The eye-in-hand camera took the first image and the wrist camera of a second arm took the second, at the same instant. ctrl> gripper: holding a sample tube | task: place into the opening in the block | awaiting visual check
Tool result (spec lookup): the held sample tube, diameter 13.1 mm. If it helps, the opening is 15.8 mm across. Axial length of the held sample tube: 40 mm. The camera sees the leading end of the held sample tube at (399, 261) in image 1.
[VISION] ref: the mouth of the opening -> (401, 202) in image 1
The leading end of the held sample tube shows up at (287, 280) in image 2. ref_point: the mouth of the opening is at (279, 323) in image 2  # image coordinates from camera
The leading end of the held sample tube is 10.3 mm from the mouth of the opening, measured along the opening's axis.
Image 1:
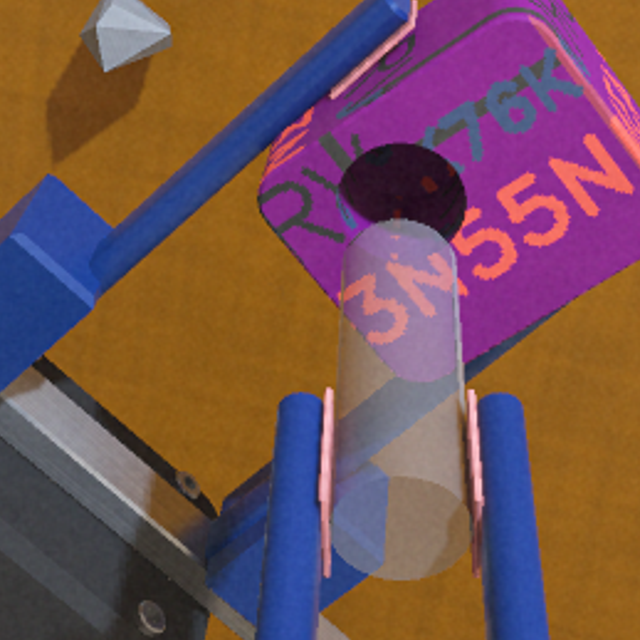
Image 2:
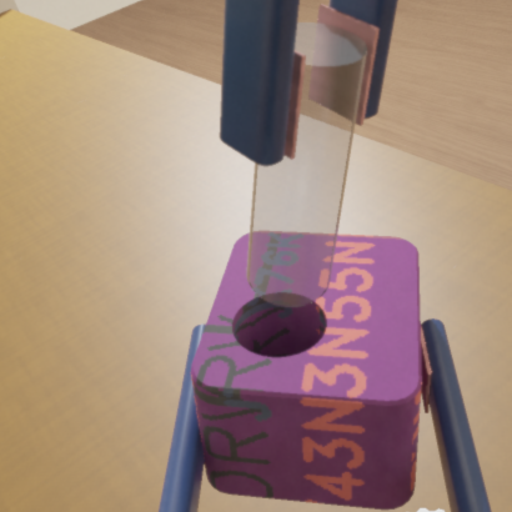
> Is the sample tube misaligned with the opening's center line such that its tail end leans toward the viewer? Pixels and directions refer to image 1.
No

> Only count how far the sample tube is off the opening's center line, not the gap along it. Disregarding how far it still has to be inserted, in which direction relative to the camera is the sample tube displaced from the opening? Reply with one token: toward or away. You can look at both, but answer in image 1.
away

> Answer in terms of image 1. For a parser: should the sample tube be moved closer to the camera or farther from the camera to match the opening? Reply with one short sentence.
It should be moved closer to the camera.

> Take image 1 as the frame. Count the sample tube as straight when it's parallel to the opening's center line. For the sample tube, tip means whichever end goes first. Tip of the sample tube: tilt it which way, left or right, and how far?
3° to the right
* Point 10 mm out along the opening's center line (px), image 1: (398, 241)
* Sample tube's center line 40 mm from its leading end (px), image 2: (315, 46)
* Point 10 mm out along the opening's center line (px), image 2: (276, 275)
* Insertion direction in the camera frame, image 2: [0.04, 0.87, 0.49]
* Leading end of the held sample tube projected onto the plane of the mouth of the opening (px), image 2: (290, 329)
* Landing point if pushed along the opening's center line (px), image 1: (402, 221)

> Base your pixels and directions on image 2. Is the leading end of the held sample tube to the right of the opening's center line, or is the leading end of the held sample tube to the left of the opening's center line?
Right
